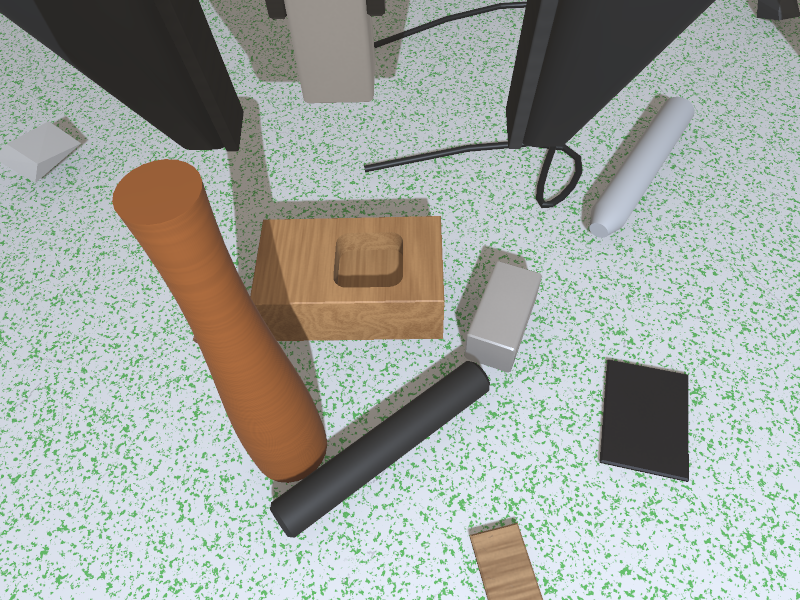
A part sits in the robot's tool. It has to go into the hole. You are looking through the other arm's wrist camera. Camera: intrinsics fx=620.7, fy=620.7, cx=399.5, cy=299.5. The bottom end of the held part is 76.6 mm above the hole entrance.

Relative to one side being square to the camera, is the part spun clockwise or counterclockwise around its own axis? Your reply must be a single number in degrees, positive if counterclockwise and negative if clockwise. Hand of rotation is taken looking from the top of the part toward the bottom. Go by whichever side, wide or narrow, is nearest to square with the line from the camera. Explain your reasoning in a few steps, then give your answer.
Across its bottom, its midline runs from (308, 82) to (372, 80)
Square to the camera, that would run from (308, 85) to (372, 78)
So it's rolled about 8° clockwise
Answer: -8

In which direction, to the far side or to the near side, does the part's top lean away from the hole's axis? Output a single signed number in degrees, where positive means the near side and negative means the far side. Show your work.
Bottom at (340, 81)
20 mm back along its center line: (331, 9)
If it were straight, that would be at (330, 9)
The difference has a component of 0.1 px to the near side
At about 2.43 px/mm, that's 0.1 / 2.43 = 0.0 mm
Its top leans asin(0.0 / 20) = 0° that way
Answer: 0
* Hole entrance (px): (368, 259)
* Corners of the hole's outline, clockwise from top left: (336, 233), (403, 231), (403, 286), (332, 287)
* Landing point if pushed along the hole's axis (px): (365, 259)
